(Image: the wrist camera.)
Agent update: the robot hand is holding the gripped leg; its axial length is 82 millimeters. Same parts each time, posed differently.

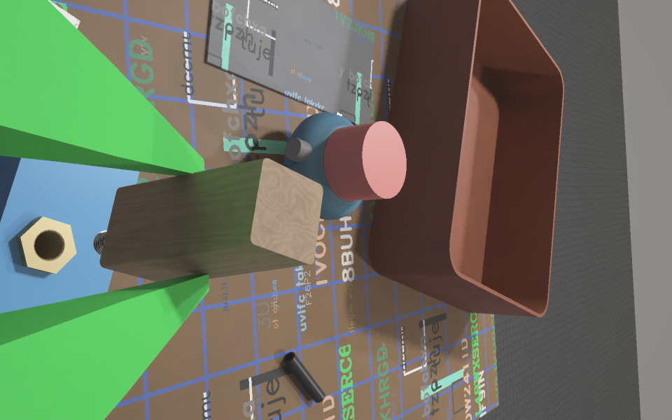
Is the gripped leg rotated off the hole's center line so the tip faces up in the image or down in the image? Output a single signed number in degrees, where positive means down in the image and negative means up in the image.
4

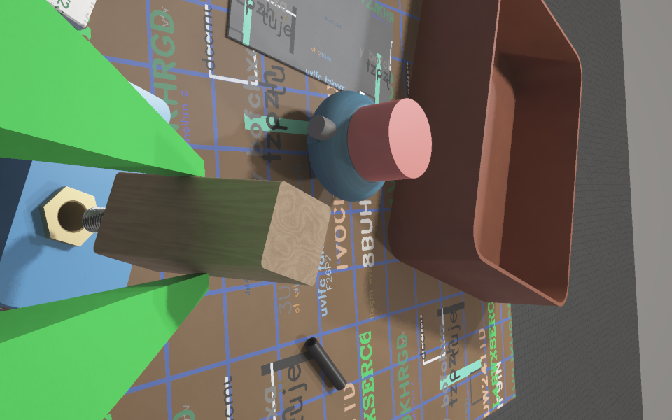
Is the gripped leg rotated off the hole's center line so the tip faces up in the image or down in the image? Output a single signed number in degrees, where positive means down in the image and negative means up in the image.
-4

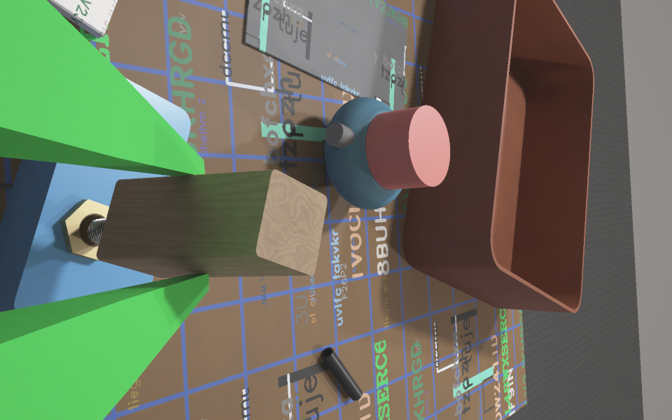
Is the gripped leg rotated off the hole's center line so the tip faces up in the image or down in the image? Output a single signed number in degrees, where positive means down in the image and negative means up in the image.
0

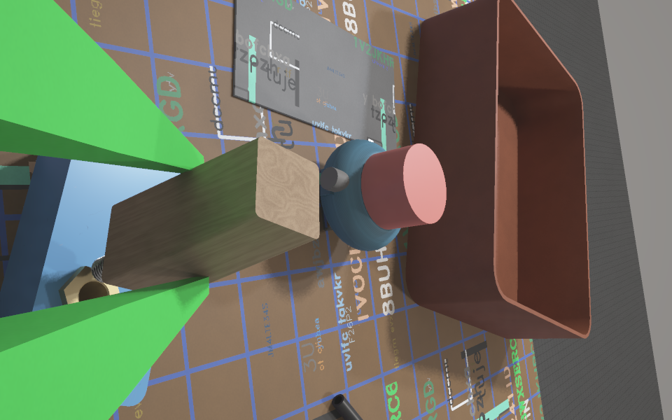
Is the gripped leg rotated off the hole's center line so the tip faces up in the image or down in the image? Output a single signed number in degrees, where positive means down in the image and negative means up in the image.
9
